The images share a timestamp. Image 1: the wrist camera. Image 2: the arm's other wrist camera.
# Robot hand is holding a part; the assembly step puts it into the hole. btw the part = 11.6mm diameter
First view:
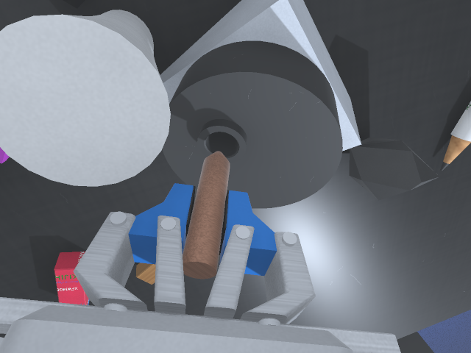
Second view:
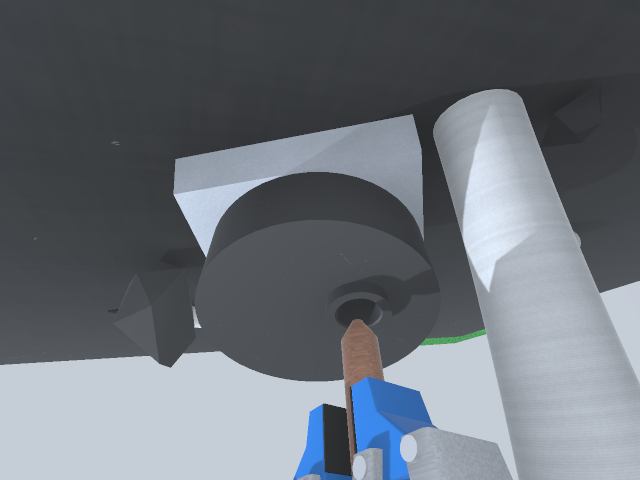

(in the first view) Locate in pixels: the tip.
(218, 154)
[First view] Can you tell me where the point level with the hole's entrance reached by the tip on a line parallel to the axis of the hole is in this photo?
(220, 147)
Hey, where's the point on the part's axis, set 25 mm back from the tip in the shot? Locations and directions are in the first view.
(211, 196)
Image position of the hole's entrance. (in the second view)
(358, 314)
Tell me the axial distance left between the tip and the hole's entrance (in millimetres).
4
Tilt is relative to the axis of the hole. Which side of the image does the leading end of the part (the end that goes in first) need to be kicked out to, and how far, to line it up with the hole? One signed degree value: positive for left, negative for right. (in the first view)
-3°
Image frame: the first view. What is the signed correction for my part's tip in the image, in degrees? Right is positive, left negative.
3°
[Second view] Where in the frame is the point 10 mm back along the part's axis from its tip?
(360, 349)
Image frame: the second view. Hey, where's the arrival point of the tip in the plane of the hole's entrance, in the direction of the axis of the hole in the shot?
(356, 312)
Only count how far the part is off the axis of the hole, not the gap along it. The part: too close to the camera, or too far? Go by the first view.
Too far
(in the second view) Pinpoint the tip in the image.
(357, 322)
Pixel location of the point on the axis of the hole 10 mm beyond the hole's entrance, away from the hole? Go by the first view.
(217, 161)
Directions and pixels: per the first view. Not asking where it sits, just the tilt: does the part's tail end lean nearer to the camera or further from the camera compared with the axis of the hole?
nearer
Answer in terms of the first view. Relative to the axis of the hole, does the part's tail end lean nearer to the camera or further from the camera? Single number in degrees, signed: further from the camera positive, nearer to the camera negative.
-3
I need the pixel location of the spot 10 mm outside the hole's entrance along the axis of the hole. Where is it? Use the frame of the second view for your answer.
(361, 339)
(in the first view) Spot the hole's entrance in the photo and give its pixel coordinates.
(221, 145)
